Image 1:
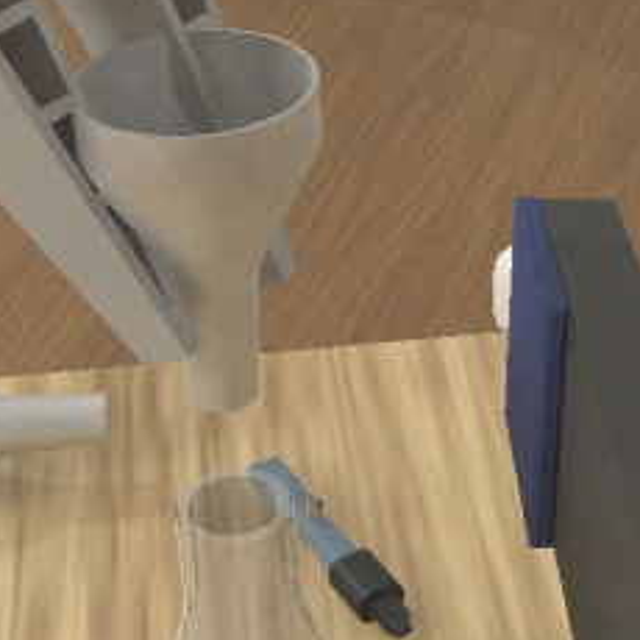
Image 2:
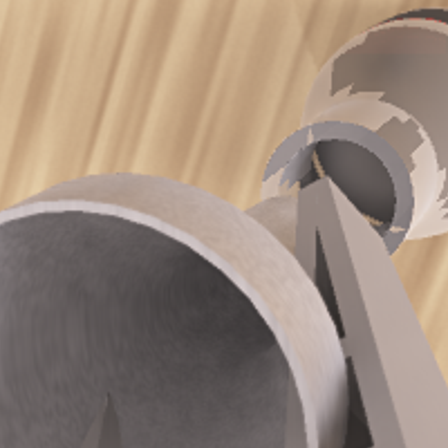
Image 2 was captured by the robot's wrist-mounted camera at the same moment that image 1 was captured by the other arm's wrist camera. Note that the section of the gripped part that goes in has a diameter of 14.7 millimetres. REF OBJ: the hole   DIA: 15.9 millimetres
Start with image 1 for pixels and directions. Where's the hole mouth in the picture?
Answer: (234, 505)

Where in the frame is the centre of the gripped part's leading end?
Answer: (223, 391)

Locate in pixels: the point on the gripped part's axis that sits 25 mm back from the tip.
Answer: (211, 261)

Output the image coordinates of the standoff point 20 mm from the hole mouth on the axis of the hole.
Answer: (225, 411)

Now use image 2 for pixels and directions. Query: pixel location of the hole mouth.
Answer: (336, 198)

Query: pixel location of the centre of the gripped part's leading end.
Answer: (286, 245)

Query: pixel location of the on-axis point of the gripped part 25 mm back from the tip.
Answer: (217, 310)

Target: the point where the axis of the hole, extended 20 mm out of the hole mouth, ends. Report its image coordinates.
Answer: (295, 236)

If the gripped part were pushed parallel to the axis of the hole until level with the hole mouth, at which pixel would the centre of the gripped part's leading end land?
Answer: (336, 198)

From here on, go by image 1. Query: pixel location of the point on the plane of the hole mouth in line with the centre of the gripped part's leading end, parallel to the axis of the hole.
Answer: (234, 505)

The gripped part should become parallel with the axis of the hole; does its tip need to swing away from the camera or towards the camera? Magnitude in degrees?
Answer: 0°
